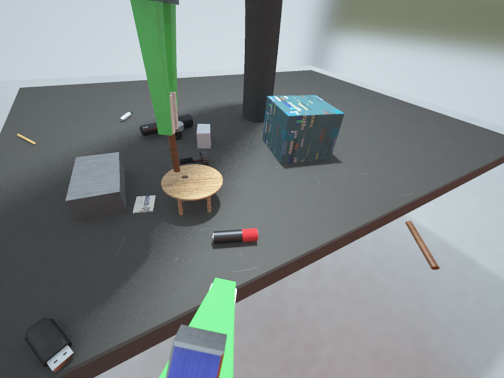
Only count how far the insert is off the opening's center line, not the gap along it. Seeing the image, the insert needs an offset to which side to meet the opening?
The right
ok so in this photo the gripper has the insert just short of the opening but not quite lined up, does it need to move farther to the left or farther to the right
farther to the right
